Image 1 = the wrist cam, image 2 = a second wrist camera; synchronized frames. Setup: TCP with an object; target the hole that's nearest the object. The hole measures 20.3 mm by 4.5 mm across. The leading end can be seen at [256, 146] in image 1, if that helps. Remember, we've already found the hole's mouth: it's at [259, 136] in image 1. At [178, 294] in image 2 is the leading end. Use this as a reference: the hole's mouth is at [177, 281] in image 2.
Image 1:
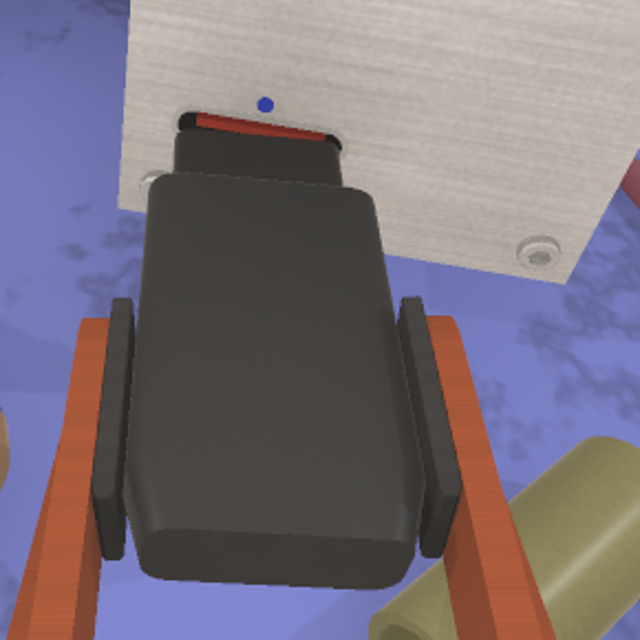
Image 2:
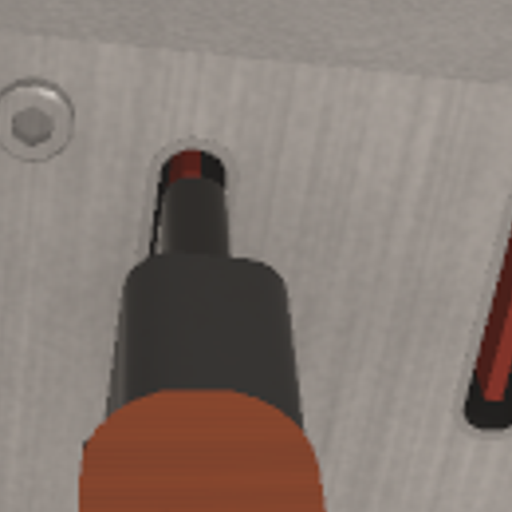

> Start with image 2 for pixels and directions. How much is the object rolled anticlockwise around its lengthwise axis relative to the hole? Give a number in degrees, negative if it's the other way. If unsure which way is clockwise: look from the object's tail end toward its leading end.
0
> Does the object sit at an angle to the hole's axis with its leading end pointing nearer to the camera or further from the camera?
Nearer
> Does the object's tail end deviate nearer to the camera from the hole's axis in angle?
No
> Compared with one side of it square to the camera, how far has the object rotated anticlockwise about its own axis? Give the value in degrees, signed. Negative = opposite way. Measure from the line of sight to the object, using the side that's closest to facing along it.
-9
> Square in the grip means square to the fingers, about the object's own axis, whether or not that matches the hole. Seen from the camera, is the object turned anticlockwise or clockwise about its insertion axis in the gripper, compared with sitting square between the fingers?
Clockwise
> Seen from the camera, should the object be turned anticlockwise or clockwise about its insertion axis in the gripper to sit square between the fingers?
Anticlockwise
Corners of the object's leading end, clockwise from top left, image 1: [176, 125], [340, 141], [333, 166], [173, 152]
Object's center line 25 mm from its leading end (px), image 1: [264, 304]
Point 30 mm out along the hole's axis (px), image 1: [231, 327]
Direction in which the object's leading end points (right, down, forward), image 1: [-0.01, -0.65, 0.76]
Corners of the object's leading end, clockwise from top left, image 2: [166, 172], [230, 178], [189, 403], [132, 399]
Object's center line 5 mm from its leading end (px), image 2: [180, 343]
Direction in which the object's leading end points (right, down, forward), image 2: [0.00, -0.64, 0.77]
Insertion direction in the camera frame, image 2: [0.00, -0.54, 0.84]
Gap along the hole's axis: 2 mm
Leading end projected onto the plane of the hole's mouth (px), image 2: [177, 278]
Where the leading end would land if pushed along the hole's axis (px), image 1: [258, 136]
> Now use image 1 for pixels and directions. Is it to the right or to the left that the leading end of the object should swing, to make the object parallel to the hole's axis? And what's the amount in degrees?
7° right
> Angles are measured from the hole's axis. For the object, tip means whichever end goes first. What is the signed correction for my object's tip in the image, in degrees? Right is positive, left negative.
7°
